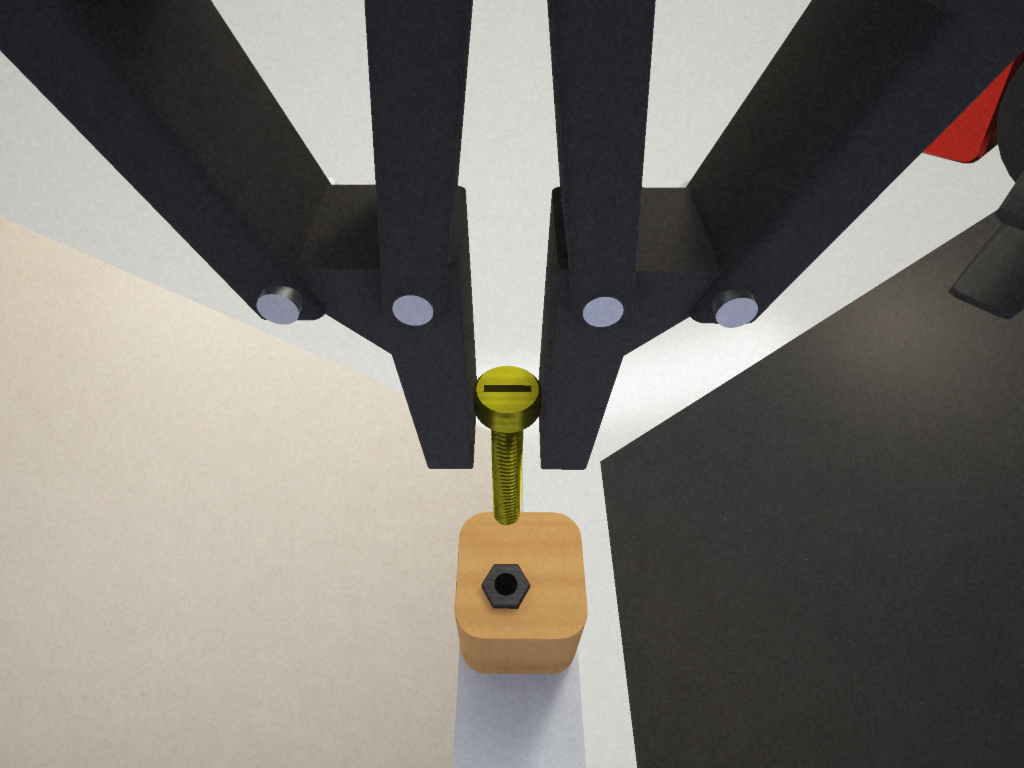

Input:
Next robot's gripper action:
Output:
It's lined up and straight, so push it straight in.
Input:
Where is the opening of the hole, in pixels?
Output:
(505, 584)
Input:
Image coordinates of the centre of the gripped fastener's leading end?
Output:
(506, 514)
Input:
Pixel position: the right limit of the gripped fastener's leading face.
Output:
(519, 514)
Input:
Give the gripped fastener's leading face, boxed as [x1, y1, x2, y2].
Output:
[493, 502, 519, 525]
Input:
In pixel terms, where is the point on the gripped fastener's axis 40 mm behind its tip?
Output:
(507, 399)
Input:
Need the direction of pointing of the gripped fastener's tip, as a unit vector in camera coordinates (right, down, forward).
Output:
[-0.01, 0.65, 0.76]
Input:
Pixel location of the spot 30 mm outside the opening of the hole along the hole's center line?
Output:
(506, 534)
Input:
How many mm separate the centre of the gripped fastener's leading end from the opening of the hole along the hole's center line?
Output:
40 mm
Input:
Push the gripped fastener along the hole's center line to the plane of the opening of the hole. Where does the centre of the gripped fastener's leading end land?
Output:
(505, 584)
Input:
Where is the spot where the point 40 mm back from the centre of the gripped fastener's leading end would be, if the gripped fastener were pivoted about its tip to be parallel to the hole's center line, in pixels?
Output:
(508, 399)
